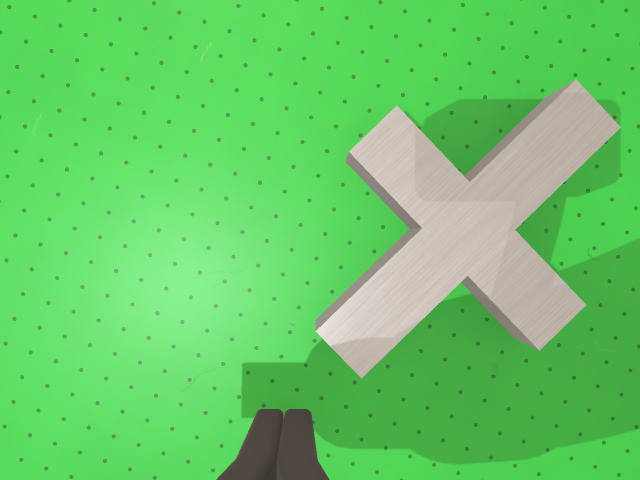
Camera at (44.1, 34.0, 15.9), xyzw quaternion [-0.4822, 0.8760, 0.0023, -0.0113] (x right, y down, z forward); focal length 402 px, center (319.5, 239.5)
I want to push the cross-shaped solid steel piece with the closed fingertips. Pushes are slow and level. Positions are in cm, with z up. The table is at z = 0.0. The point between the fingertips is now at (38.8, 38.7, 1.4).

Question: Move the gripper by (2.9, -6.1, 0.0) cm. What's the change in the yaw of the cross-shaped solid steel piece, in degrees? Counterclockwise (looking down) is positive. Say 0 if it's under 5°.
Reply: -9
